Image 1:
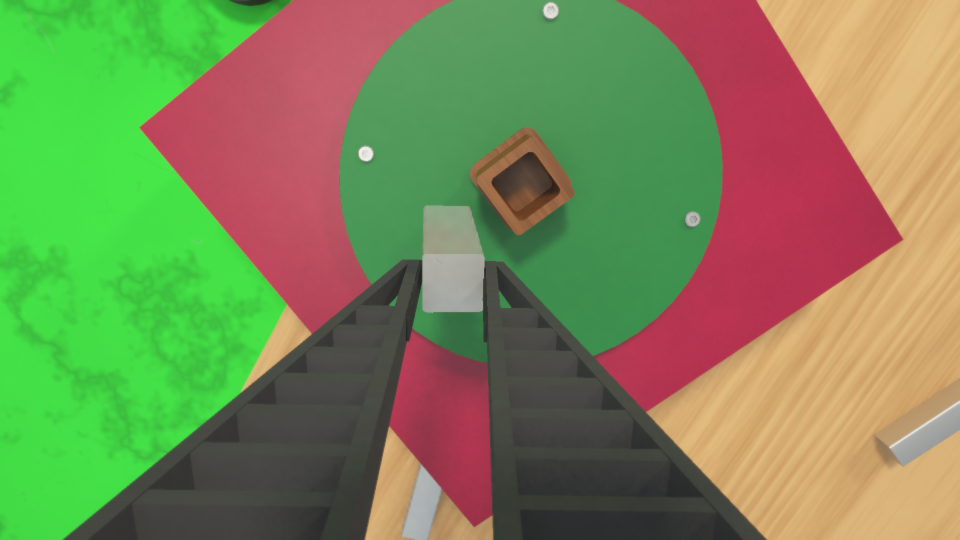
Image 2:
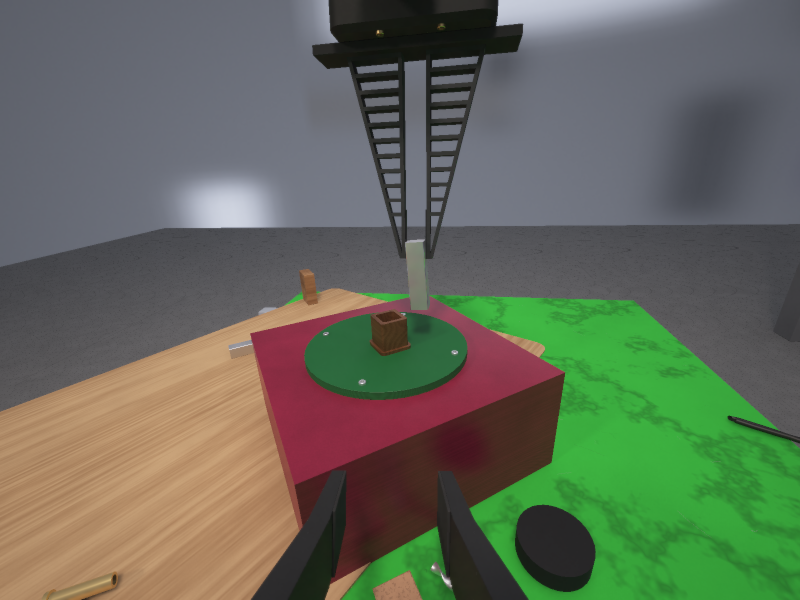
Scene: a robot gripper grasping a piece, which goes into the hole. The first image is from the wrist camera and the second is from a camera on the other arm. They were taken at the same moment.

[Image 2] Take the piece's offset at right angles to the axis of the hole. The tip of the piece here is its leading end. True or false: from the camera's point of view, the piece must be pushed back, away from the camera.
False

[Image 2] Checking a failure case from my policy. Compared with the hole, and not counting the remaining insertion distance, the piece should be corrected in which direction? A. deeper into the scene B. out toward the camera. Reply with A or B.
B

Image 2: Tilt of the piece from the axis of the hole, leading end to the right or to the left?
right

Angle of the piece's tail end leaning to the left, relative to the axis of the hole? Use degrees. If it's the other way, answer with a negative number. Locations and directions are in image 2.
+3

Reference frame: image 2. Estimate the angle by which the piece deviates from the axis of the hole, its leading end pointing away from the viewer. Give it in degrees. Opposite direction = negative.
-5

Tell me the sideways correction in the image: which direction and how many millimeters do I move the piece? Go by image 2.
Left, 22.9 mm

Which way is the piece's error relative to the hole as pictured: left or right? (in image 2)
Right
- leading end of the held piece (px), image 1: [446, 228]
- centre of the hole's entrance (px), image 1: [525, 186]
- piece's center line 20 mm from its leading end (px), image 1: [449, 248]
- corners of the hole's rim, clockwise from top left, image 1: [488, 181], [531, 149], [562, 191], [519, 223]
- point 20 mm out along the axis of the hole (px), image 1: [531, 194]
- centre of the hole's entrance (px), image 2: [388, 316]
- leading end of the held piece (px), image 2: [420, 307]
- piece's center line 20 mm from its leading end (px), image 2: [418, 280]
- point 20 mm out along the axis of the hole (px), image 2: [386, 289]
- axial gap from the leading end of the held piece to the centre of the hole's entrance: 0.0031 m
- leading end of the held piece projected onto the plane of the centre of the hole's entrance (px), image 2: [420, 311]
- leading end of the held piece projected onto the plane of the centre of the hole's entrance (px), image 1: [447, 226]

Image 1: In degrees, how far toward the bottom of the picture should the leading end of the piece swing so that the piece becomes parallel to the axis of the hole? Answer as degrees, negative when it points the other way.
+4

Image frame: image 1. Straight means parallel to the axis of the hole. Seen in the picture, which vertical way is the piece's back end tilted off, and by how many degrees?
Down, 4°

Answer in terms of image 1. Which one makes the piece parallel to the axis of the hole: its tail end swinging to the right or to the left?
left
